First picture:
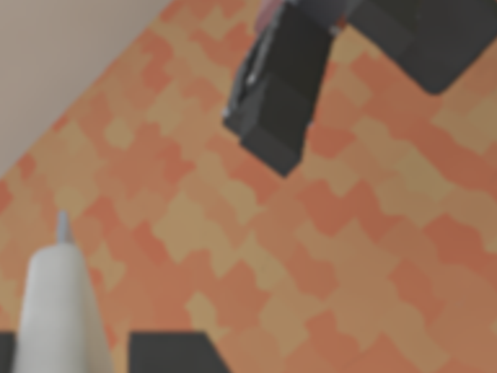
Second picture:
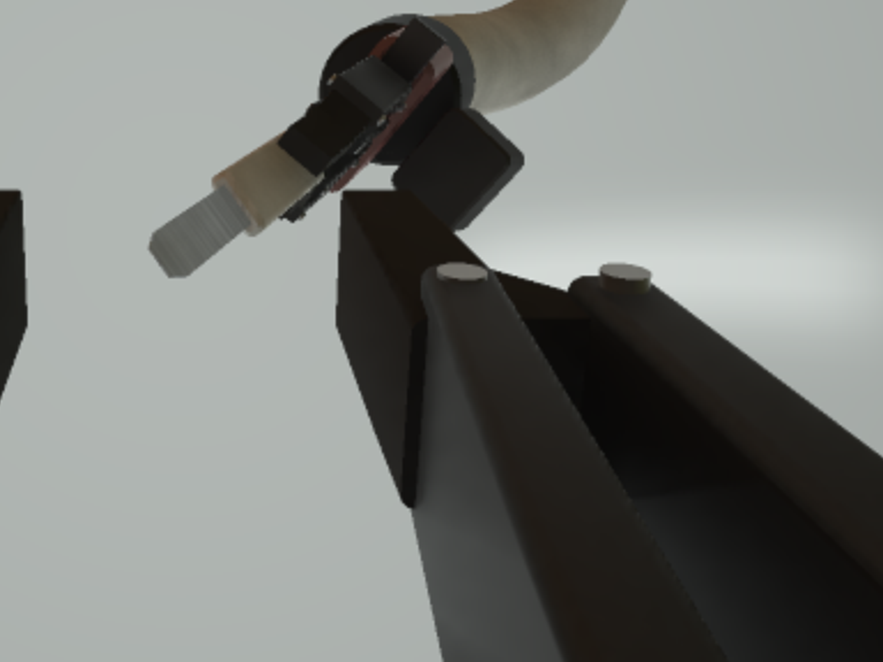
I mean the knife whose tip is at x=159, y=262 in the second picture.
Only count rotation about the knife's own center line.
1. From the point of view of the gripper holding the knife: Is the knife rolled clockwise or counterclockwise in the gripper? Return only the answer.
counterclockwise
